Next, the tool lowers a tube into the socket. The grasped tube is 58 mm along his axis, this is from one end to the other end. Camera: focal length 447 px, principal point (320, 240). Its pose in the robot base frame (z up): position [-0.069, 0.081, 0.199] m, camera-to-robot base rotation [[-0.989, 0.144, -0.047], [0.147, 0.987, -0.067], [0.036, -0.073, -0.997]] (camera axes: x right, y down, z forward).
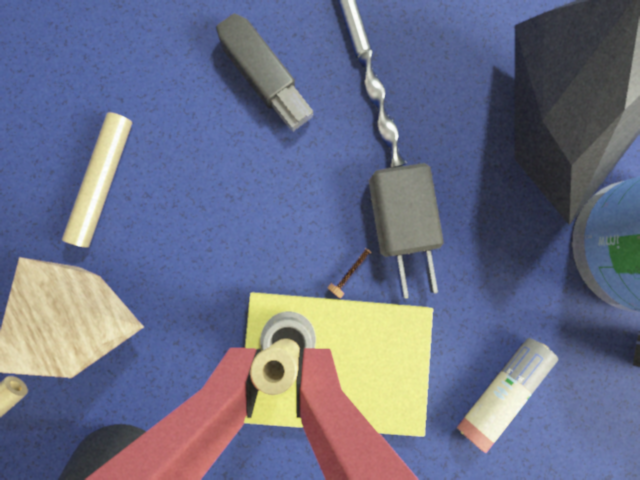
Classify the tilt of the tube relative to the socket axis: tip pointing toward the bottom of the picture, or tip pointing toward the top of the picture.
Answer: down
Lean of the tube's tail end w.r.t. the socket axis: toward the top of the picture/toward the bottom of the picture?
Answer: up
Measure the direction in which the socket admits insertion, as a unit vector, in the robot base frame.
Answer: [0.00, 0.00, -1.00]
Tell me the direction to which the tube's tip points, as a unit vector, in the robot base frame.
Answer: [0.01, 0.11, -0.99]
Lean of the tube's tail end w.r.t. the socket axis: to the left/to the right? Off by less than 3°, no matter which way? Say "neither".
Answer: neither
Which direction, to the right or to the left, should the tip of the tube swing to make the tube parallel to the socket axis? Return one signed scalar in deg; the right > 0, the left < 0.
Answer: -0.4
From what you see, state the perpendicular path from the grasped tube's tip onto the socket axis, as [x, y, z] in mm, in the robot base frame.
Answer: [-0.3, -1.2, 0.0]
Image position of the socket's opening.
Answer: (287, 345)
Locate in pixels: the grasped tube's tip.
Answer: (285, 354)
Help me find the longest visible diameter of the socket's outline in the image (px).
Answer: 36 px
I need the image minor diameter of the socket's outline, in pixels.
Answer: 35 px
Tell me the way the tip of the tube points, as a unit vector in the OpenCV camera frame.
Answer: [-0.03, 0.18, 0.98]
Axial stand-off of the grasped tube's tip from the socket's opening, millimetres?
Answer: Can't tell exactly when looking along the axis: roughly 5 to 23 mm. A side view would settle it.
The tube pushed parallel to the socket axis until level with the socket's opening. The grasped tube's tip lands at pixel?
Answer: (286, 348)
